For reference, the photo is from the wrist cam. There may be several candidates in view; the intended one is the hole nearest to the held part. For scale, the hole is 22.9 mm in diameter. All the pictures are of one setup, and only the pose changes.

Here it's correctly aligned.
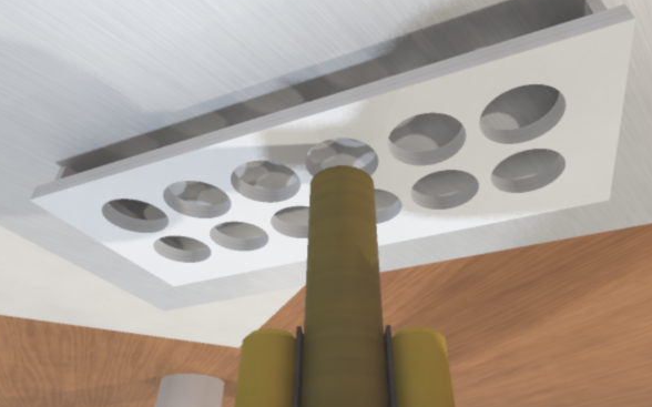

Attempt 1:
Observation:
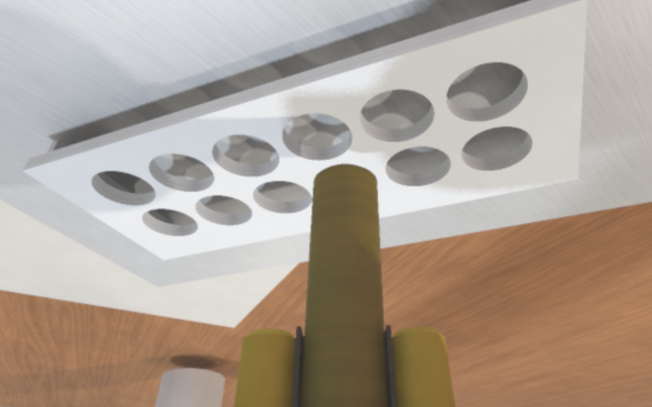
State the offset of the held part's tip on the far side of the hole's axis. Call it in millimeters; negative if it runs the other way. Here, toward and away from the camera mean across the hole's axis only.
-1.6

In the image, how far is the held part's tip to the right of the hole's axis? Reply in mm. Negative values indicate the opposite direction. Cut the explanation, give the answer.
9.2

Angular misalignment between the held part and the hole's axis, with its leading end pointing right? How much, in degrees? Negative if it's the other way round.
0.0

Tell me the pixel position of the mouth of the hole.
(317, 138)

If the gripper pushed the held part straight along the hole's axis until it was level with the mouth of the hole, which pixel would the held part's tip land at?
(345, 136)
